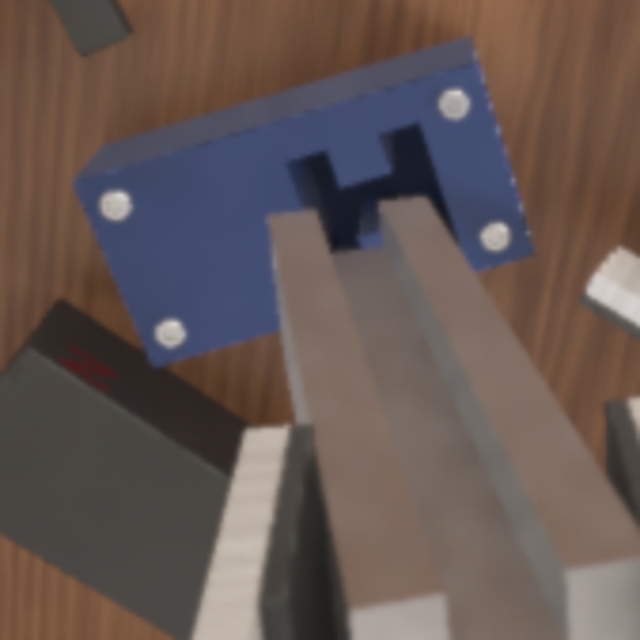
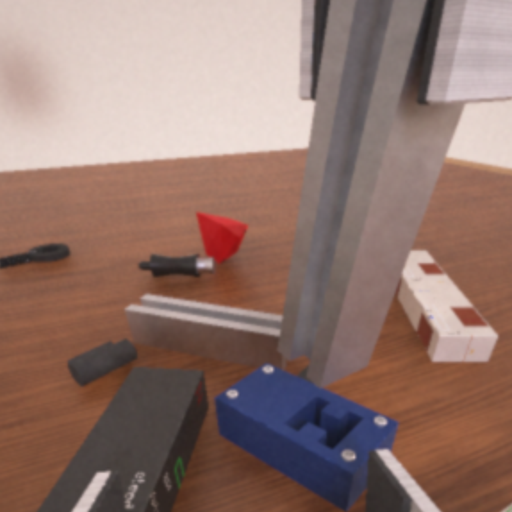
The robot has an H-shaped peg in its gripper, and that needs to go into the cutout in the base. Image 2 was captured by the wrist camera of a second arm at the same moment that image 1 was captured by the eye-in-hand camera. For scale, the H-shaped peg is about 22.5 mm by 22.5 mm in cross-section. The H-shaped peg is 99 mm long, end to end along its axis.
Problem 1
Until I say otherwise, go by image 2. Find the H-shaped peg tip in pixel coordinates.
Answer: (322, 358)

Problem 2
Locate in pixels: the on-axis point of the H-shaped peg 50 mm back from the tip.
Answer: (362, 204)

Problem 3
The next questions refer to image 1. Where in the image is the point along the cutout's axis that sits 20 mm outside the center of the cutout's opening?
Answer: (370, 247)

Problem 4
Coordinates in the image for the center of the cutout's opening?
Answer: (374, 206)

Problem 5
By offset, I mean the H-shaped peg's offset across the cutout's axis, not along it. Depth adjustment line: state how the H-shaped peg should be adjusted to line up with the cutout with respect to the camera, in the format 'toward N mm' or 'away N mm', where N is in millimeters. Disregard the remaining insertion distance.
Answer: toward 2 mm

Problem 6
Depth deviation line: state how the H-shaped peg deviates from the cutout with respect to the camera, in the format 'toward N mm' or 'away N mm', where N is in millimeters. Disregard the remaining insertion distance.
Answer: away 2 mm

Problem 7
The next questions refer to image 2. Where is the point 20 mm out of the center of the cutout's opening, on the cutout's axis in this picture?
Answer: (328, 379)

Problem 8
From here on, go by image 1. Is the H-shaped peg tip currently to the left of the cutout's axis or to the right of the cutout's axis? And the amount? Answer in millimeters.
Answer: left, 2 mm

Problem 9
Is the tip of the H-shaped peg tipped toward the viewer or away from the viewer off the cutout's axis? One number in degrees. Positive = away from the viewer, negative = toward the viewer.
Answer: 3.2

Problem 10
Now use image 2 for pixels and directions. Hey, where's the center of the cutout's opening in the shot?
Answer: (324, 420)

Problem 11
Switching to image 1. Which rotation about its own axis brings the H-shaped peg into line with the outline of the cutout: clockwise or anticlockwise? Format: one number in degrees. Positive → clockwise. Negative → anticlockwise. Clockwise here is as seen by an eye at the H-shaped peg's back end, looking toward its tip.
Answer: -13.2

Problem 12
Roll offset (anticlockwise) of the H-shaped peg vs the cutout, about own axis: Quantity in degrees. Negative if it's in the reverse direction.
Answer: -13.2

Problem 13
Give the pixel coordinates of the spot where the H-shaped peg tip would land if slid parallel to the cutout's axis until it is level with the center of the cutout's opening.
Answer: (362, 216)

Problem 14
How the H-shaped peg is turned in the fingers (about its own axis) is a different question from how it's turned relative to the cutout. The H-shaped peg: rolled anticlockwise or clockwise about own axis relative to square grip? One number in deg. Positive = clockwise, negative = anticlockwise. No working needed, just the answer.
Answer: -0.1

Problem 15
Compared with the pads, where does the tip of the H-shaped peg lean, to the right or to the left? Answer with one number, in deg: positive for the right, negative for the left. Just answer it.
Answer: -9.5

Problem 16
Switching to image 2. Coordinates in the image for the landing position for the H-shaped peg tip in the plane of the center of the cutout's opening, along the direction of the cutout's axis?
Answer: (317, 419)

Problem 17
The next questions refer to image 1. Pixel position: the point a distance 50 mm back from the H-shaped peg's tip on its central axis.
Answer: (410, 428)

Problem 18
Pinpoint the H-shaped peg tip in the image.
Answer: (354, 279)

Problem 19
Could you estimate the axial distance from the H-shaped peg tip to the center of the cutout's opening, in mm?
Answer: 28 mm

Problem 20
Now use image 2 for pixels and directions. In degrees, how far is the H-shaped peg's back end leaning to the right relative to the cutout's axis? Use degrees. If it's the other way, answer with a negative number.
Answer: 7.8
